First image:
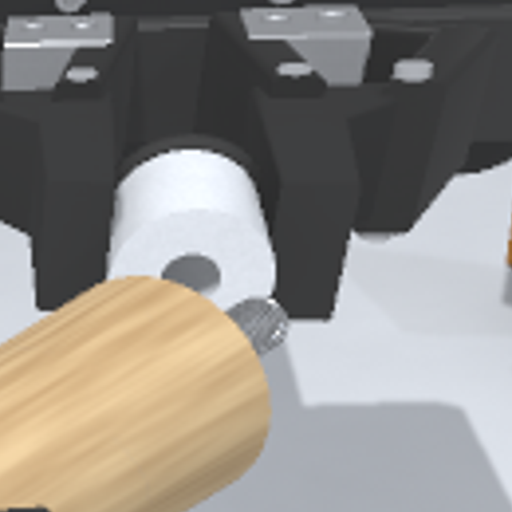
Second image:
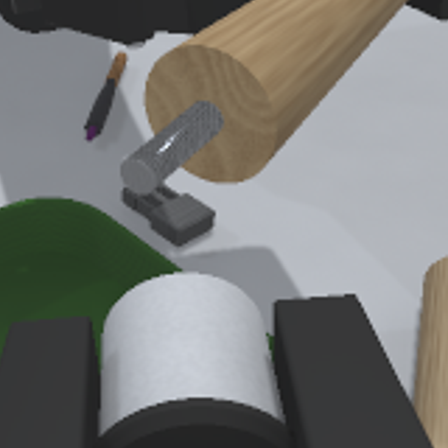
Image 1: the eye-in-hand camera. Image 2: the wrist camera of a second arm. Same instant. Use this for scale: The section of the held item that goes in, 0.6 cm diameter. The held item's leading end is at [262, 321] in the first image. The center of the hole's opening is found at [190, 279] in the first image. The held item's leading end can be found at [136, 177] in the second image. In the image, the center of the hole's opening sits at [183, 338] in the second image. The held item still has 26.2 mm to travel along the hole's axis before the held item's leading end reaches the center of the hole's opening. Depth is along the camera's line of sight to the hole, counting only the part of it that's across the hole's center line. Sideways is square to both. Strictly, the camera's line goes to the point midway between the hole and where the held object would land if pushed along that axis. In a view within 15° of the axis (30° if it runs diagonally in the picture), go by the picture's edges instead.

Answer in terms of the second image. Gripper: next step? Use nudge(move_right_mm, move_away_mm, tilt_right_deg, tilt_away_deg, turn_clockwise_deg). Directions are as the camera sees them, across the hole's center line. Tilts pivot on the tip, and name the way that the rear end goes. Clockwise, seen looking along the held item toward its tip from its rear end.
nudge(4.9, 7.7, -35, 3, 0)
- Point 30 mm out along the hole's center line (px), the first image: [206, 400]
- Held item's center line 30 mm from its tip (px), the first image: [89, 427]
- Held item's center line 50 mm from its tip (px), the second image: [294, 43]
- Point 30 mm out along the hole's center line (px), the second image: [172, 208]
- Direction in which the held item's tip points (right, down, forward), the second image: [-0.58, 0.53, -0.62]
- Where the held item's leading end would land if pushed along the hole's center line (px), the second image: [138, 289]
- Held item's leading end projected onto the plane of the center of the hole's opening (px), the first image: [239, 222]
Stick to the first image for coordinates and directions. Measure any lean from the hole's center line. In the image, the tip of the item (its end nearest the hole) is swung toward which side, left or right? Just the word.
right
